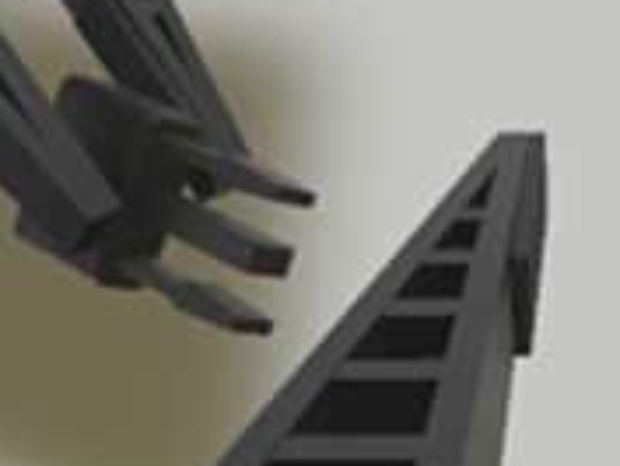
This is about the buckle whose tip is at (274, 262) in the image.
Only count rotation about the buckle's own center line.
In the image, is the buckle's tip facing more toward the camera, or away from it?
Toward
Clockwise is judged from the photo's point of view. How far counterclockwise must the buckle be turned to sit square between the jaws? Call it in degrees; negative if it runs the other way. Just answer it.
28
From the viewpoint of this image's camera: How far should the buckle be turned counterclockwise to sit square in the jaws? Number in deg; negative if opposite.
28
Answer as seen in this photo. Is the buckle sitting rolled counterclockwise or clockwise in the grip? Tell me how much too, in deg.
Clockwise, 28°
